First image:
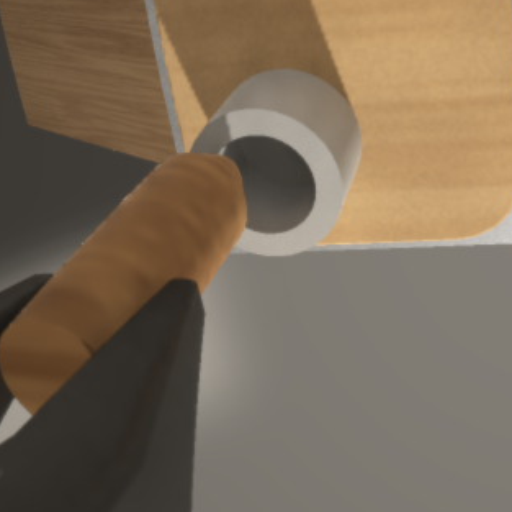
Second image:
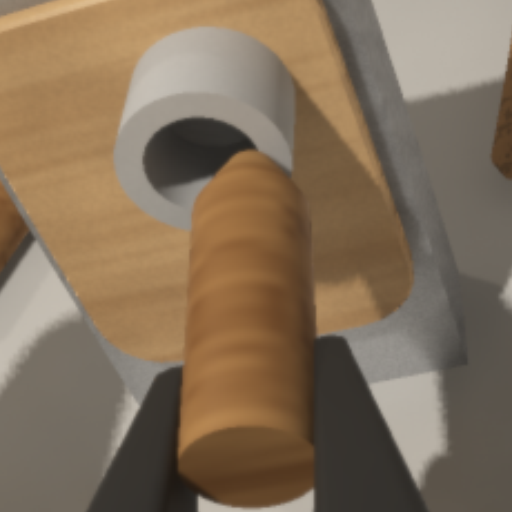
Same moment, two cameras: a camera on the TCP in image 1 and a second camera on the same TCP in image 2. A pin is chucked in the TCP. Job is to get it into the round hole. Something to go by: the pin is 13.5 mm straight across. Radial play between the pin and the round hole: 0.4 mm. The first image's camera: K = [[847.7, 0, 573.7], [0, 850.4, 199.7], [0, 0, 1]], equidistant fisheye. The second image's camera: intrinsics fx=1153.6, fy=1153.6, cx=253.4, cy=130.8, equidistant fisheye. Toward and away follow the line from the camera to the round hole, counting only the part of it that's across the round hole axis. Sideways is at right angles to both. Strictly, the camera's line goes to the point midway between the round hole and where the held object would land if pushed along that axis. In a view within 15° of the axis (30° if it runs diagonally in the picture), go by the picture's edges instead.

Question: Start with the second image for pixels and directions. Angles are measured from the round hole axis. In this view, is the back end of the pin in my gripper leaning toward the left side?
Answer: No
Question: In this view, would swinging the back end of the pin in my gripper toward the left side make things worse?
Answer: No
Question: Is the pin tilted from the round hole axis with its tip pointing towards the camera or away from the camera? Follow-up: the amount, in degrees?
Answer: 1° towards
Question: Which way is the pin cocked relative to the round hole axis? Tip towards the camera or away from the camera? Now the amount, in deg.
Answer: 1° towards
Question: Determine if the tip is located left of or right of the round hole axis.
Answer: Right
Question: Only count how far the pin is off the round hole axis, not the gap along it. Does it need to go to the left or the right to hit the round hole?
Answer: left
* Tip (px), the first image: (219, 175)
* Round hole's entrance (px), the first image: (262, 185)
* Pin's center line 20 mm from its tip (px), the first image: (156, 253)
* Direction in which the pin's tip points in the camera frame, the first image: [0.00, -0.45, 0.89]
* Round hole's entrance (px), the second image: (202, 165)
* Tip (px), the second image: (251, 169)
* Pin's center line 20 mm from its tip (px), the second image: (251, 291)
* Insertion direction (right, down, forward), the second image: [0.06, -0.60, 0.80]
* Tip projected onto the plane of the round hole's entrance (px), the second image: (251, 167)
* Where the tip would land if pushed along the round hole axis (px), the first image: (220, 174)
